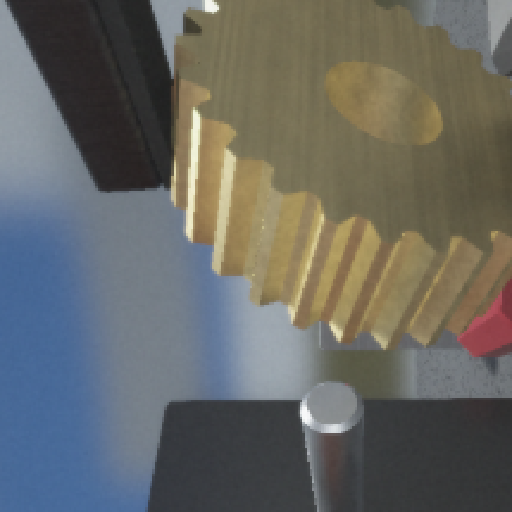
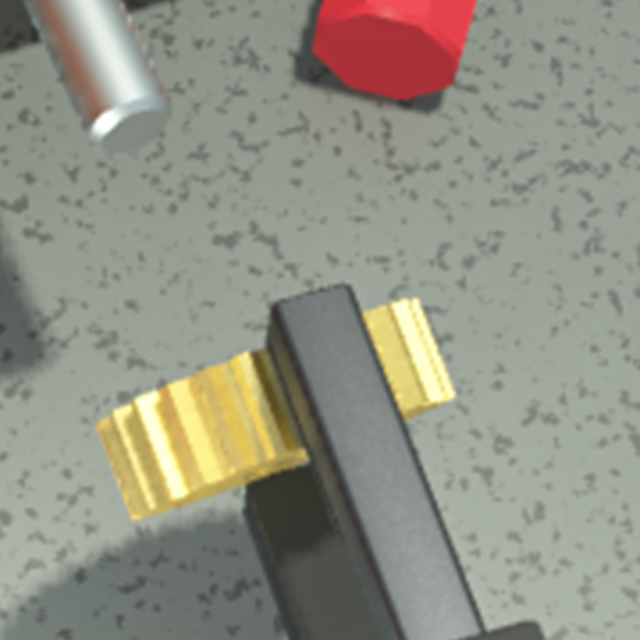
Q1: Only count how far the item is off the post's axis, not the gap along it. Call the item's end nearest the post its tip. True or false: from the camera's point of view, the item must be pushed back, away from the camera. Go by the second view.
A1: False
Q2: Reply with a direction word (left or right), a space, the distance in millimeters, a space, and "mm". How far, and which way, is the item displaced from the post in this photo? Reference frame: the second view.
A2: right 1.5 mm
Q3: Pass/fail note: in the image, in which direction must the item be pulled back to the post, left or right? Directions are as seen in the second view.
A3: Left
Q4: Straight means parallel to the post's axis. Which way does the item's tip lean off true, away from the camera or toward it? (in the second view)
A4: Toward
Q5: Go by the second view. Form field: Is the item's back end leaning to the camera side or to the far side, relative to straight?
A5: The back end leans 19° to the far side.
